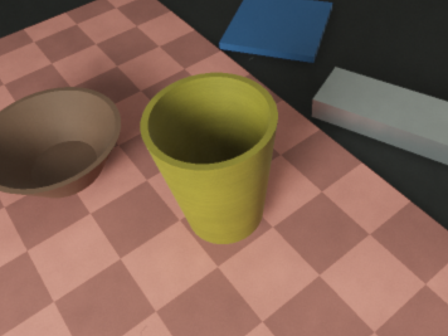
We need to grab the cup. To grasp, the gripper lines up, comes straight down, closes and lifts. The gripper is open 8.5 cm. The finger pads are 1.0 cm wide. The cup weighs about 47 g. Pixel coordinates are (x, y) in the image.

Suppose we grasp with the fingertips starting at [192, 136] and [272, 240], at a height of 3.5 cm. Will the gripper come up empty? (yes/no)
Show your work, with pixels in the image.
Way in: clear.
The fingers overlap it by 4.5 cm from their tips.
Width at the pads: 6.2 cm
Once gripped, the pads press on it head-on.
Weight: about 47 g
Center of mass: [218, 171], 0.1 cm horizontally from the middle of where it's gripped
The pads can hold that.
Answer: no
